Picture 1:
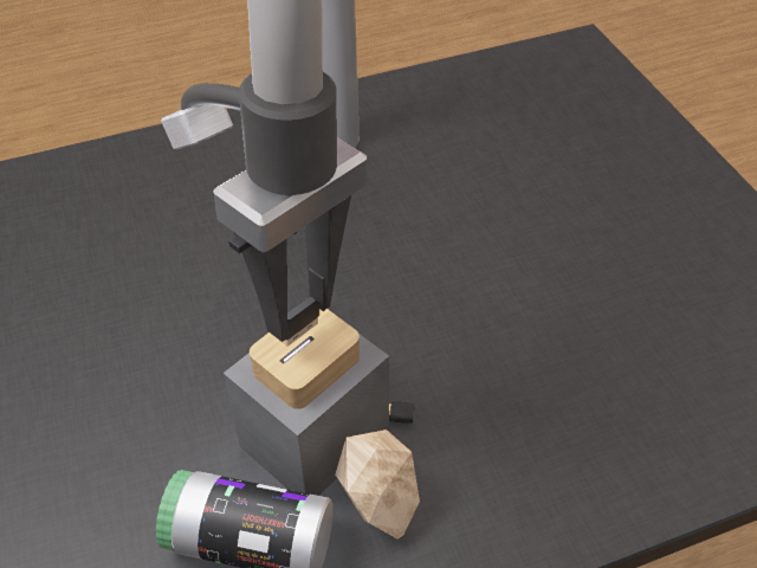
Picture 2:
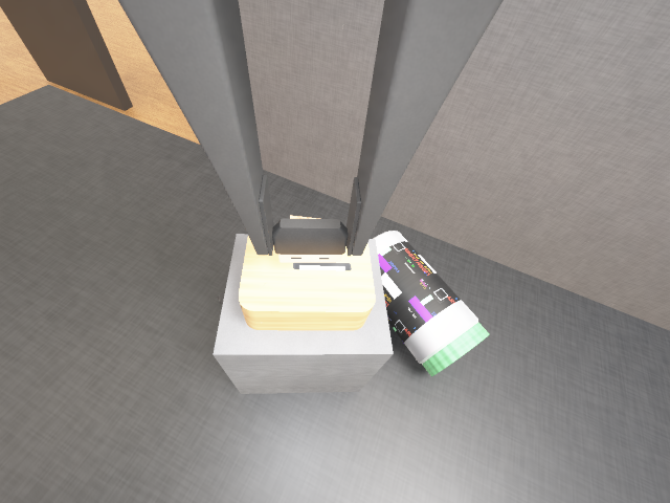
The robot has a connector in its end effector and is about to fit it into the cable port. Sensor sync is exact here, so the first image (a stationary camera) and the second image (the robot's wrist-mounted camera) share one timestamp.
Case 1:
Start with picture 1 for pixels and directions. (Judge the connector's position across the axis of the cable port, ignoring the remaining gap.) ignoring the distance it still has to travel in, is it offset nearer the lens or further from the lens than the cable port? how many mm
further from the lens, 6.6 mm
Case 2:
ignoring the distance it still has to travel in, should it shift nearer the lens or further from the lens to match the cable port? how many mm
nearer the lens, 6.6 mm
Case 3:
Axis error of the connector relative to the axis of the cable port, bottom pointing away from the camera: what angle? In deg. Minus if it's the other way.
-1
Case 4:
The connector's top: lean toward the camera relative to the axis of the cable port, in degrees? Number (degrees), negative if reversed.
-1
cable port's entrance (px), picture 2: (322,266)
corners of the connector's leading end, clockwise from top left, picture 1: (282,343), (314,320), (318,323), (287,347)
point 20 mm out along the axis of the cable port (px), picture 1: (295,333)
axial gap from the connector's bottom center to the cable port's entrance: 10.4 mm
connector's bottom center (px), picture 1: (301,333)
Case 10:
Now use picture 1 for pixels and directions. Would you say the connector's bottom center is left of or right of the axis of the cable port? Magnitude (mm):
4.3 mm right
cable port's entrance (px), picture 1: (297,349)
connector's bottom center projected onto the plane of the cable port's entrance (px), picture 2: (309,269)
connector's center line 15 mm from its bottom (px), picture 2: (310,241)
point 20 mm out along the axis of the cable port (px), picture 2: (325,245)
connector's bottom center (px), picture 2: (310,259)
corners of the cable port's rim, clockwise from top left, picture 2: (293,261), (351,263), (351,271), (292,269)
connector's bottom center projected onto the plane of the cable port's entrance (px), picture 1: (302,342)
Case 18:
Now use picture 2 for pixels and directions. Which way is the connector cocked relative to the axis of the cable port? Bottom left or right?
right
